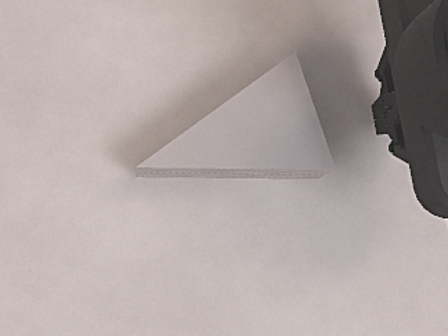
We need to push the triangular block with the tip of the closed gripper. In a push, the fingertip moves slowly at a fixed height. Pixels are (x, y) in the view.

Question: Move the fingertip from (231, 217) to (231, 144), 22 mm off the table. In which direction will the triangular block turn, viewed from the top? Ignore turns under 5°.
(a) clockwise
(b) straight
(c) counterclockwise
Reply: a

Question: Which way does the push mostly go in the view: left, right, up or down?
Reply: up
